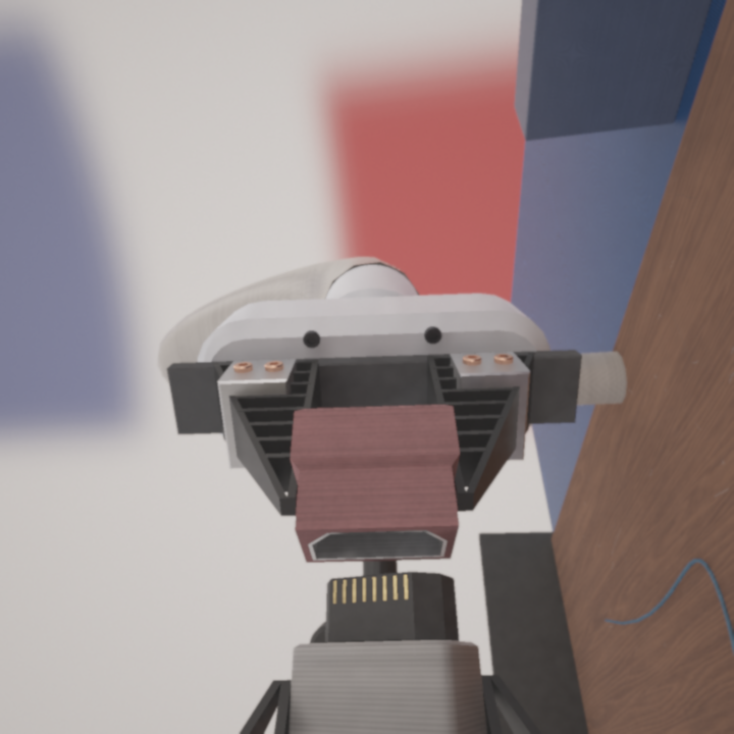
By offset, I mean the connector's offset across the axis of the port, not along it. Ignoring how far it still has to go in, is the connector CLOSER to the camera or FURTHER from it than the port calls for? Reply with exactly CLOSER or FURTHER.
FURTHER
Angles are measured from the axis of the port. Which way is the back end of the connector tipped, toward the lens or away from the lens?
Away from the lens
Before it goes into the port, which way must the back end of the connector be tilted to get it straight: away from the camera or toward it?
The back end must be tilted 10.2° toward the camera.
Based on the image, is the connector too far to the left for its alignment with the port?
No
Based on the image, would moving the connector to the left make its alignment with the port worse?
No
